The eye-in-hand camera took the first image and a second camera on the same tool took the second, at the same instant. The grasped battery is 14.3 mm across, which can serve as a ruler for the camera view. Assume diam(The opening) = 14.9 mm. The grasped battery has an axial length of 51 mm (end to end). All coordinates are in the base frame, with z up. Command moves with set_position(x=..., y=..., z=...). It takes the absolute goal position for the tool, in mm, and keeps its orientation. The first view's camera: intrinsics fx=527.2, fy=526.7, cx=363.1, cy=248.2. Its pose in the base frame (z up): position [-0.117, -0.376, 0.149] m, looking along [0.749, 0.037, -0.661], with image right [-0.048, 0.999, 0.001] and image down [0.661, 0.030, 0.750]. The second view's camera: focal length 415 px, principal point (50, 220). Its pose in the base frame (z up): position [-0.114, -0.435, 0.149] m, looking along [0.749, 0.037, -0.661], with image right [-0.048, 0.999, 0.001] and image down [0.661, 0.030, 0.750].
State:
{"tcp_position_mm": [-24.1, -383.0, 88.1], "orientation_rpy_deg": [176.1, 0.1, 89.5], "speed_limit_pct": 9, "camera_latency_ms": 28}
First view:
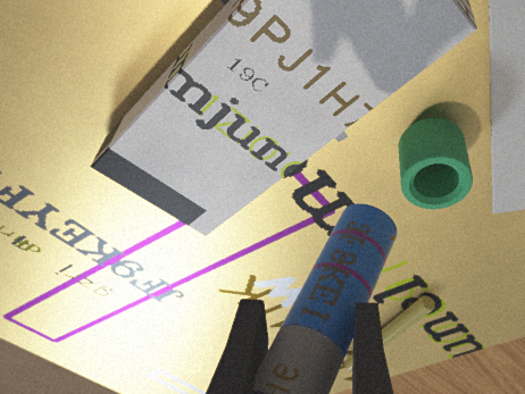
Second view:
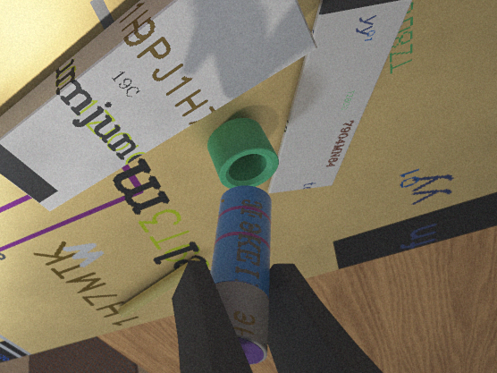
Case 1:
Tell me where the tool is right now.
[-24.1, -383.0, 88.1]
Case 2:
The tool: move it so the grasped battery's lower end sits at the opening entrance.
set_position(x=-1.8, y=-359.5, z=47.4)
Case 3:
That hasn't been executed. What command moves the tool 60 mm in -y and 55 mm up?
set_position(x=-24.1, y=-443.0, z=143.1)
